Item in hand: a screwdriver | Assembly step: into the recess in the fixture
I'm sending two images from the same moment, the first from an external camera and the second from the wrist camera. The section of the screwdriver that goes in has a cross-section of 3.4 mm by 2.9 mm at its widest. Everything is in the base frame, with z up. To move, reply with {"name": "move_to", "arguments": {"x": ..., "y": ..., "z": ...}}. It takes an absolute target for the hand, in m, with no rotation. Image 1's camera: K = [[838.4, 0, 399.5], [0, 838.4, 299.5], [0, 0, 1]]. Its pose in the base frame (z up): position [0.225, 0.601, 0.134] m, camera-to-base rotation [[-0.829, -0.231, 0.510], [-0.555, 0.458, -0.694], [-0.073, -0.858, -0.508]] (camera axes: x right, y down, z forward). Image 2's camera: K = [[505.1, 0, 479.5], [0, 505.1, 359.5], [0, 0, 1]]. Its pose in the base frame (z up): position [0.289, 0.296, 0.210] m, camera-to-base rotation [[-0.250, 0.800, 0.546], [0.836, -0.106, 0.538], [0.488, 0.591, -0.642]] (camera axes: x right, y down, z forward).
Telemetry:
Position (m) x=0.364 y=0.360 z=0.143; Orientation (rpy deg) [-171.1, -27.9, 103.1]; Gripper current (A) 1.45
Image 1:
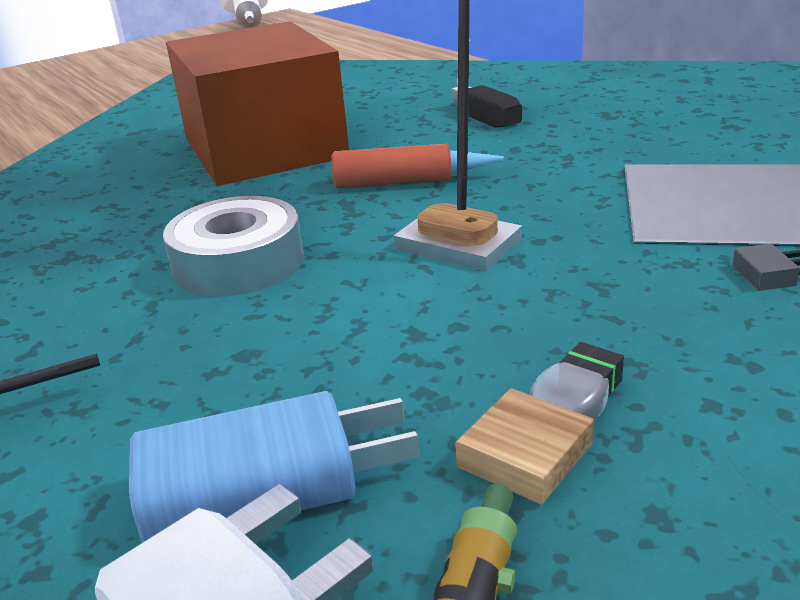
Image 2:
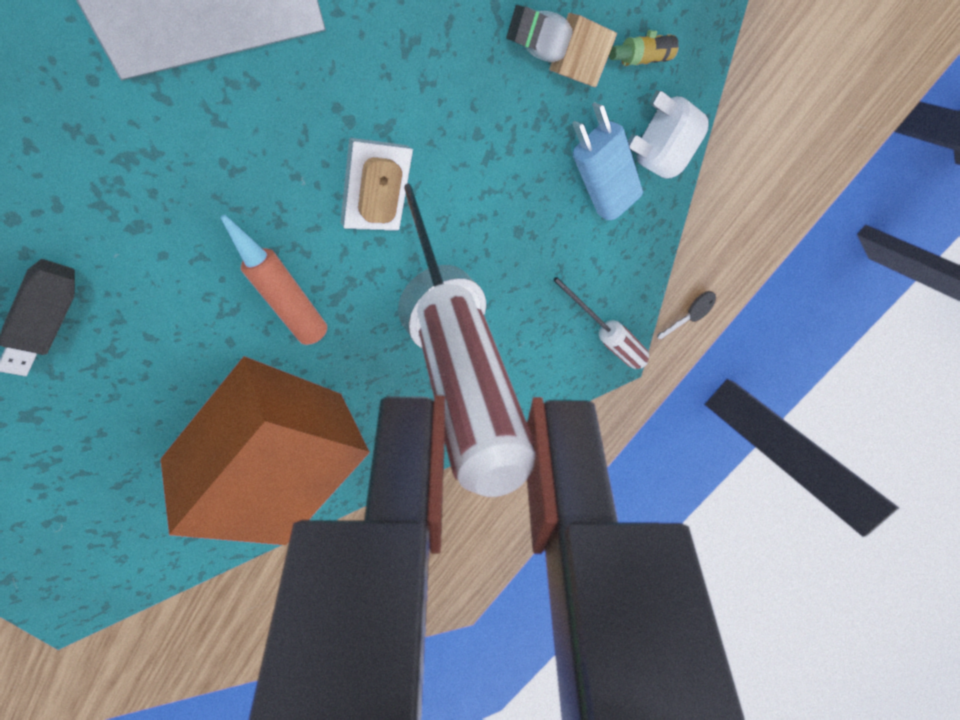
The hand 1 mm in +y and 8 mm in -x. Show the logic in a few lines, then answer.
Now at x=0.364 y=0.360 z=0.143
Move by x=-0.008 y=0.001 z=0.000
x: 0.364 - 0.008 = 0.356
y: 0.360 + 0.001 = 0.361
z: 0.143 + 0.000 = 0.143
Answer: {"name": "move_to", "arguments": {"x": 0.356, "y": 0.361, "z": 0.143}}
